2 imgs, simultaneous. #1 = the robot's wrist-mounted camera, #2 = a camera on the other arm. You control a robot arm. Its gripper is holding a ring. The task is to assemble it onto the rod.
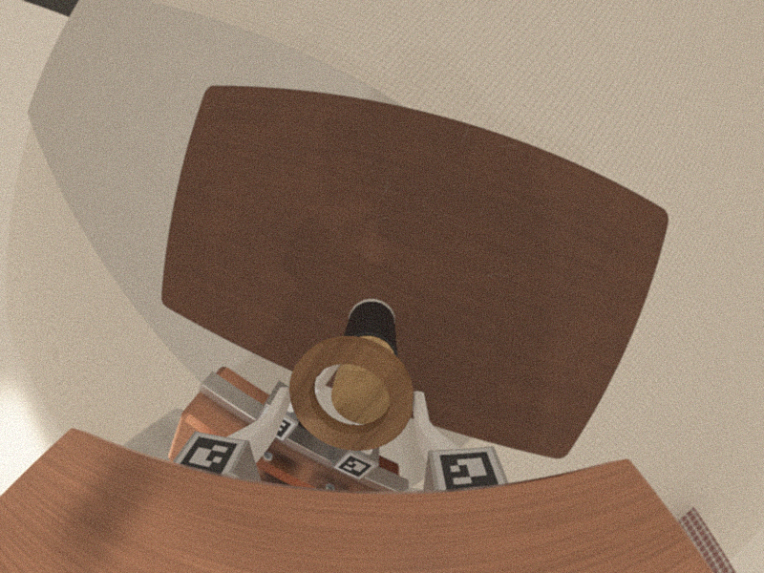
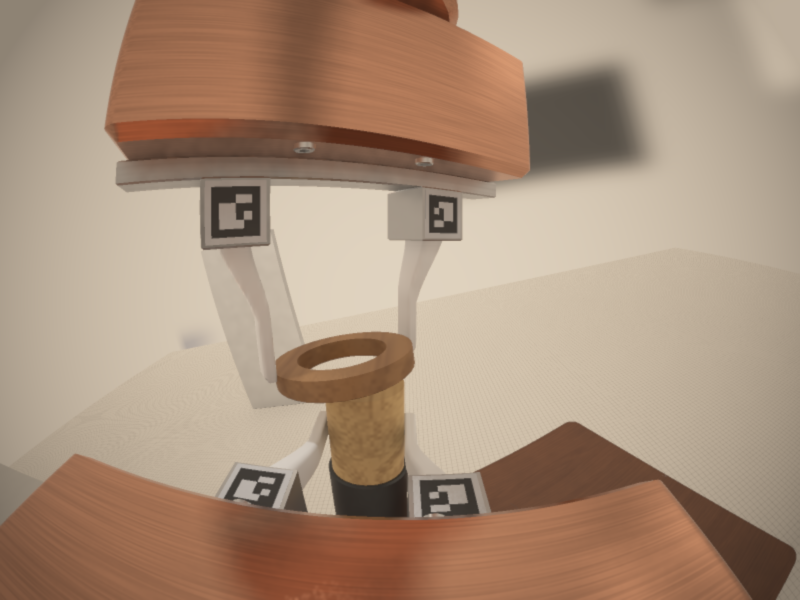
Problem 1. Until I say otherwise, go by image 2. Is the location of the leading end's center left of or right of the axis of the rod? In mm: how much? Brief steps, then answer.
Leading end at (345, 371), rod at (364, 383)
Gap along the axis ≈ 3.2 mm
Pushed straight on, it lands at (345, 380)
Its miss has a component of 18.3 px left
Scale that way ≈ 3.13 px/mm
Offset = 18.3 / 3.13 = 5.8 mm
Final answer: left, 5.8 mm

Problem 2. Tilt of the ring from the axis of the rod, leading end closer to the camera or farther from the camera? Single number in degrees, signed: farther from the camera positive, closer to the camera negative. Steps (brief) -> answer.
If it were straight, the ring would be seen about 67° from end-on
It's seen about 70° from end-on
Its tail end leans 70 - 67 = 3° farther from the camera, so its leading end points closer to the camera
Final answer: -3

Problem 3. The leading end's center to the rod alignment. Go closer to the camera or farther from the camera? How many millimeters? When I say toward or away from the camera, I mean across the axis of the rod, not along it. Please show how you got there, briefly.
Image 2: leading end at (345, 371), rod at (364, 383)
Image 1: leading end at (352, 392), rod at (364, 398)
Let g be the gap along the axis, d the offset away from image 2's camera, and s the offset to the right in image 2
s ≈ -5.8 mm
In image 2 it looks 3.9 mm out along the axis: 0.91 g + 0.42 d + 0.01 s = 3.9
In image 1 it looks -1.8 mm out along the axis: 0.57 g - 0.77 d + 0.29 s = -1.8
Solving: g = 3.2 mm, d = 2.5 mm
Final answer: closer, 2.5 mm
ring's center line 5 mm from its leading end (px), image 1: (349, 399)
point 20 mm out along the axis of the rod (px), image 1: (360, 432)
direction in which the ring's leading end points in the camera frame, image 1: [0.11, -0.16, 0.98]
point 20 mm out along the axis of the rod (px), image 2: (362, 321)
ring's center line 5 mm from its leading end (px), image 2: (342, 356)
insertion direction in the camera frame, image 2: [0.00, 0.98, 0.19]
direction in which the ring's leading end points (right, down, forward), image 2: [0.14, 0.98, 0.17]
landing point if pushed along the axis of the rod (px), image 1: (352, 388)

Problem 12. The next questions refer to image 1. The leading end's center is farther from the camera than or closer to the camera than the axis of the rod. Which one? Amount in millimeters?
closer, 4.3 mm

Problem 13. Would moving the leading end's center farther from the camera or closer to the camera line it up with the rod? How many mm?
farther, 4.3 mm
